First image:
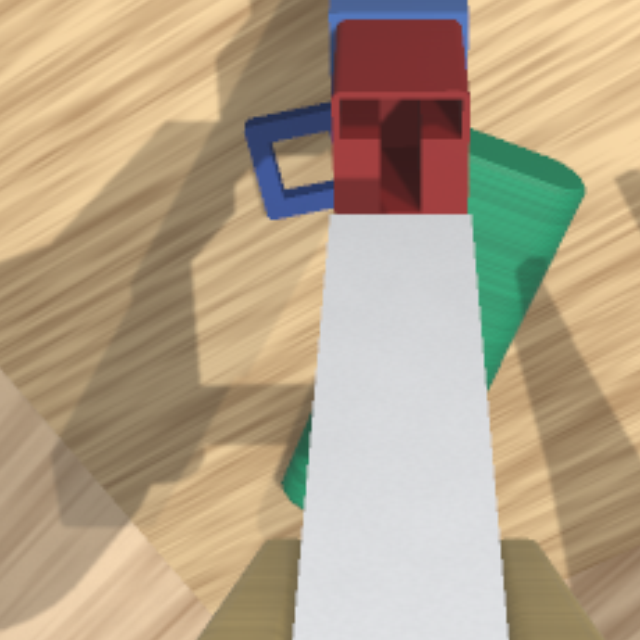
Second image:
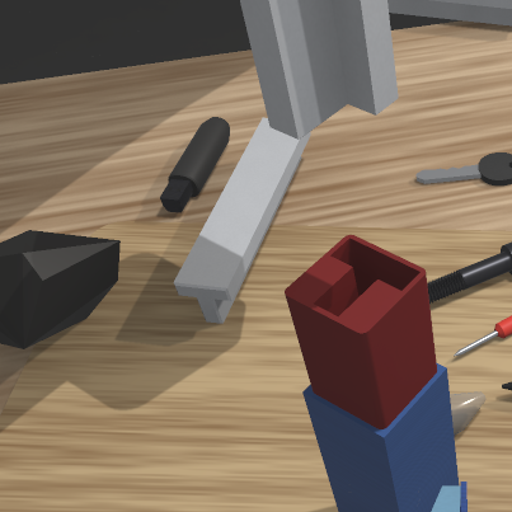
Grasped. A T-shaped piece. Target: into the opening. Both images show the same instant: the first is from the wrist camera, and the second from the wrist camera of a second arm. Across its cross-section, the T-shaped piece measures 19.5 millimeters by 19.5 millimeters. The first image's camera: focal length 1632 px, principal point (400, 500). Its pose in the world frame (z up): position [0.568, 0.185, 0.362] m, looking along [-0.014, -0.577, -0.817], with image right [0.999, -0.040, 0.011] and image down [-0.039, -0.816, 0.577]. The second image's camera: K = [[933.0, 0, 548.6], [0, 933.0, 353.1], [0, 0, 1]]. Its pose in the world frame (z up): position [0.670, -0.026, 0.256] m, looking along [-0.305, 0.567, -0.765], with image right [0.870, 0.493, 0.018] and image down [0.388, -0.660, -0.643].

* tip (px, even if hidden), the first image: (400, 276)
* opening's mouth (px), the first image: (401, 156)
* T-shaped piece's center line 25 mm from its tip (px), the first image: (400, 361)
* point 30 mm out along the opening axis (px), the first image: (403, 238)
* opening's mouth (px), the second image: (356, 281)
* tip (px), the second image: (322, 110)
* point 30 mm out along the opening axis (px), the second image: (333, 170)
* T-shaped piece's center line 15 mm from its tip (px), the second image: (308, 33)
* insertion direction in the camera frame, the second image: [-0.02, 0.64, 0.77]
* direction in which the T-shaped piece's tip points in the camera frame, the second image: [-0.02, 0.66, 0.75]
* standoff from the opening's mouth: 43.1 mm
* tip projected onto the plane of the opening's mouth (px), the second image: (355, 279)
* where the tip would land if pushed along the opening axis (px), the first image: (397, 153)
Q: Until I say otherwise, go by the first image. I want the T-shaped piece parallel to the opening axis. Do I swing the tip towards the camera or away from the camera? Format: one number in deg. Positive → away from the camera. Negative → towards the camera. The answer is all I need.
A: -1
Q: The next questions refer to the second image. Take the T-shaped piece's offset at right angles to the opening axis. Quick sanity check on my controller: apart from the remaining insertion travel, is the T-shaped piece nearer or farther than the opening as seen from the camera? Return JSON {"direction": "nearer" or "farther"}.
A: {"direction": "farther"}
